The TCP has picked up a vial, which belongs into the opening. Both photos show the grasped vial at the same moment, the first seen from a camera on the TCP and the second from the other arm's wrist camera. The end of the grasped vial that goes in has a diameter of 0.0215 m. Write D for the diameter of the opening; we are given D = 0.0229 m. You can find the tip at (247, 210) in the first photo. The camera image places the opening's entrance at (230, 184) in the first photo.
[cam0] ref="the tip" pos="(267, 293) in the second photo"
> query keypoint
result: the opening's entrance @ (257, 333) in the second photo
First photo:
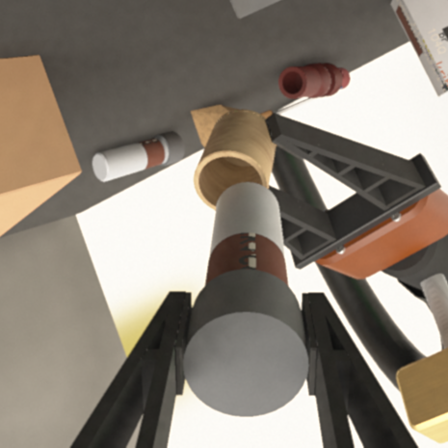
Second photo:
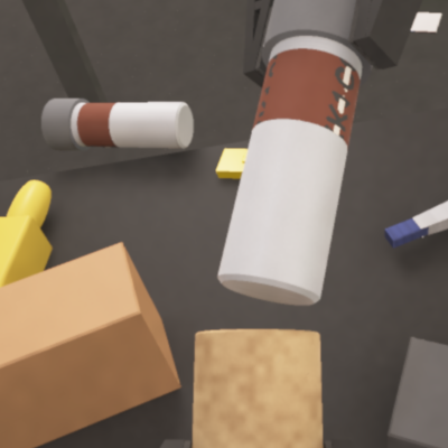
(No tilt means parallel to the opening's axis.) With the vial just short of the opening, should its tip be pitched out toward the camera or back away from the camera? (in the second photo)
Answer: Back away from the camera

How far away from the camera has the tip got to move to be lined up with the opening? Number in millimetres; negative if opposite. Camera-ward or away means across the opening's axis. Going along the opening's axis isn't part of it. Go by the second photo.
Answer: 8.3

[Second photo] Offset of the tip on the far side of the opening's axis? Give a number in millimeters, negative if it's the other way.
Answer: -8.3
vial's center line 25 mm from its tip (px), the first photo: (247, 249)
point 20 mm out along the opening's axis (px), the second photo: (257, 242)
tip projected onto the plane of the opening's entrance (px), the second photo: (267, 330)
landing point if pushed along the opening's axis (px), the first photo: (250, 197)
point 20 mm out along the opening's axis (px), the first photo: (219, 219)
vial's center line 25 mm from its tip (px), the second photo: (291, 181)

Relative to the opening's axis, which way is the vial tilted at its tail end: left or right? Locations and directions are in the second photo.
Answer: right

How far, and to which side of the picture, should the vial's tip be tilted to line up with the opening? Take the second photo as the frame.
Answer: 12° to the right
